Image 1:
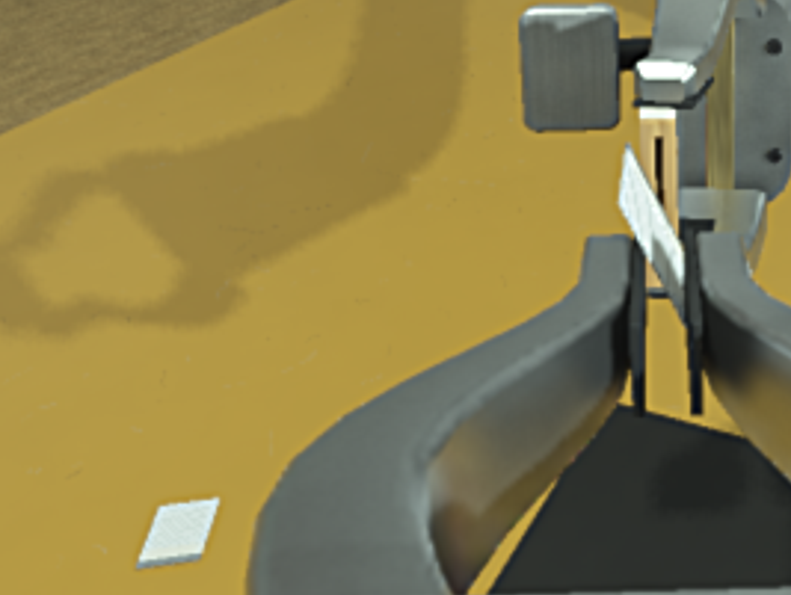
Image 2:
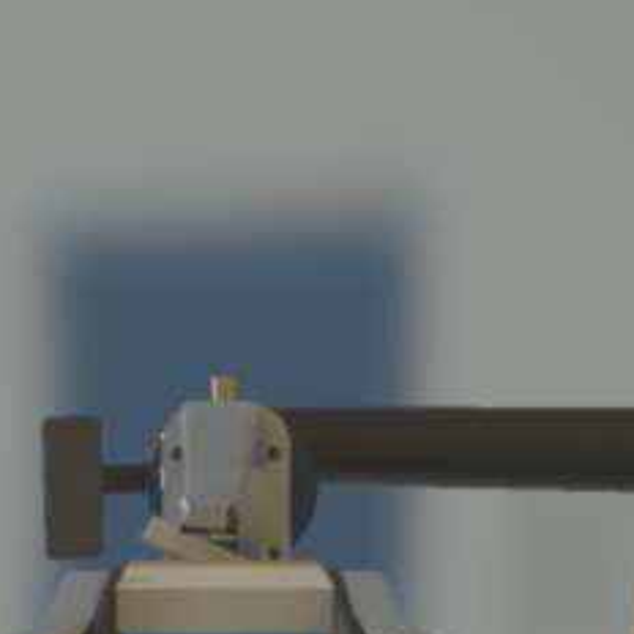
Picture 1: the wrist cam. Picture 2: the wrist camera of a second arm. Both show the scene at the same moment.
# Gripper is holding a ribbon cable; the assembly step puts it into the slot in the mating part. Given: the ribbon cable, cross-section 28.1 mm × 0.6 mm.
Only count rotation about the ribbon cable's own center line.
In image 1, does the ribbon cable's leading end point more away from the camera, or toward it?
away

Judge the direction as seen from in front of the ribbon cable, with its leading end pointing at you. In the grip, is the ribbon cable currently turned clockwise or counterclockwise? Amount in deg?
clockwise, 25.2°
